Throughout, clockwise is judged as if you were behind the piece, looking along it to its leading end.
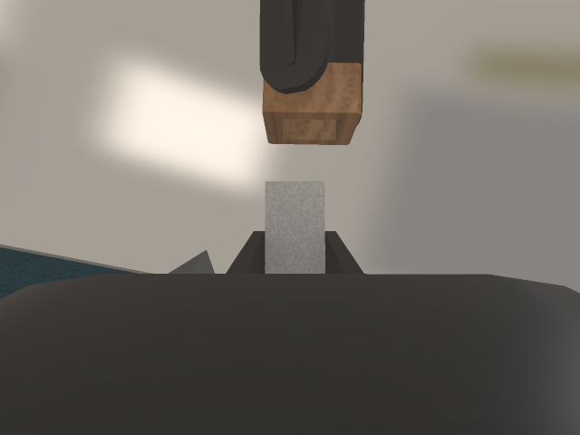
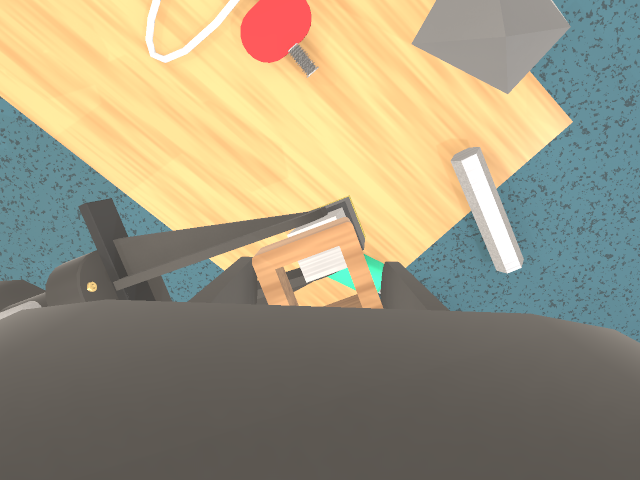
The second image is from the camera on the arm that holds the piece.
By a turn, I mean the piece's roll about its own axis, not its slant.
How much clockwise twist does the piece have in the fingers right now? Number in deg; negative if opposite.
-22.4
